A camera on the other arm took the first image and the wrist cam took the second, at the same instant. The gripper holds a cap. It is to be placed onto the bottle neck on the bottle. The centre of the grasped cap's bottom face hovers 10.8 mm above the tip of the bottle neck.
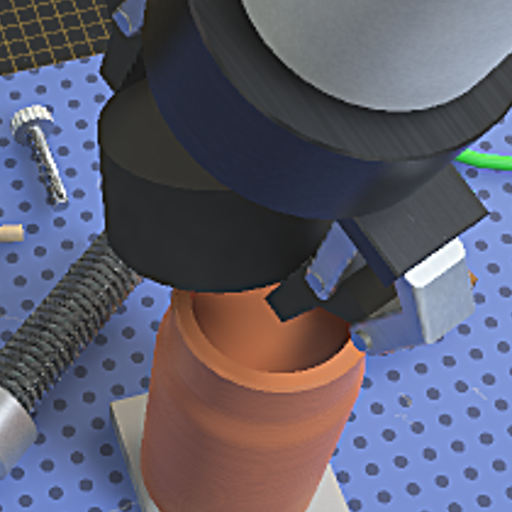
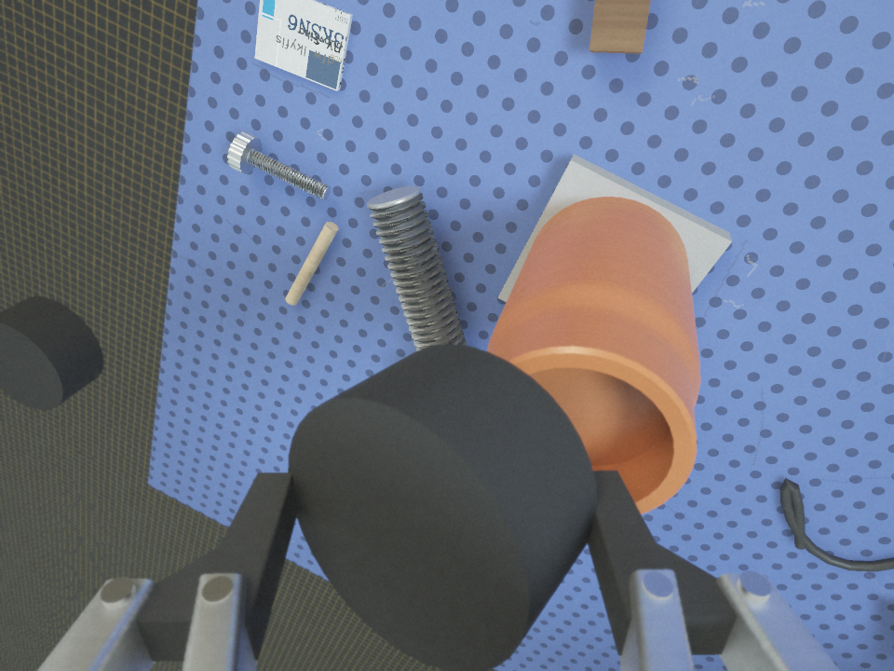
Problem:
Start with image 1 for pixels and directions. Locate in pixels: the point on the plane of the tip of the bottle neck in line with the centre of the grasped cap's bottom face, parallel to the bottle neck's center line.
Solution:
x=215, y=247

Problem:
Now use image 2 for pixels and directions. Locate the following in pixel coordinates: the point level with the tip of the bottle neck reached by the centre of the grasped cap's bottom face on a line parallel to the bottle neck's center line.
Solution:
x=487, y=431

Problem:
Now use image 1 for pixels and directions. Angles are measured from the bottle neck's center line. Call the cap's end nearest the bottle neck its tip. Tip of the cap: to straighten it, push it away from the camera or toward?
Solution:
Away

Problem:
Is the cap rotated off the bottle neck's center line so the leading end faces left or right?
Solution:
Right

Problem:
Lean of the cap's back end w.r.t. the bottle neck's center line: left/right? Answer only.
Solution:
Left

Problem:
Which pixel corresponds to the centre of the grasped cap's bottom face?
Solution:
x=220, y=220

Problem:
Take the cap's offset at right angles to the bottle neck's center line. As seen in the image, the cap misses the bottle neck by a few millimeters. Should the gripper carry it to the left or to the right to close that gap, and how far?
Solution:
To the right, 16.3 mm

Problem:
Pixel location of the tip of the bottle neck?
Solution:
x=274, y=299

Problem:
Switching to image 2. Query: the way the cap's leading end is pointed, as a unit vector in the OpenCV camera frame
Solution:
[0.57, -0.32, 0.75]

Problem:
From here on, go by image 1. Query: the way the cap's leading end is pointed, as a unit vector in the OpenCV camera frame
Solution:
[0.09, 0.73, 0.68]

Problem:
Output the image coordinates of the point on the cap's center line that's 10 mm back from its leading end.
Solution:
x=220, y=184

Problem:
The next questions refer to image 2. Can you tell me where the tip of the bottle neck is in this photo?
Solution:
x=576, y=444

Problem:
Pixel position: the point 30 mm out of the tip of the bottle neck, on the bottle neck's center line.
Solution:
x=557, y=557

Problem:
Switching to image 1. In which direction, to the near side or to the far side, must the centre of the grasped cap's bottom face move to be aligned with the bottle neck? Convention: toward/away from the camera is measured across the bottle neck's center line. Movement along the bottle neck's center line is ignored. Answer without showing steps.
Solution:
Near side

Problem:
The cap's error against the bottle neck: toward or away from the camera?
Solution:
Away

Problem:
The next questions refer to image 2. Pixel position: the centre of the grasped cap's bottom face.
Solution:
x=475, y=464

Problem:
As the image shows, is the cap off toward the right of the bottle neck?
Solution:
No

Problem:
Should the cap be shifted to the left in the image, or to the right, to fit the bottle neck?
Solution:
It should be shifted to the right.
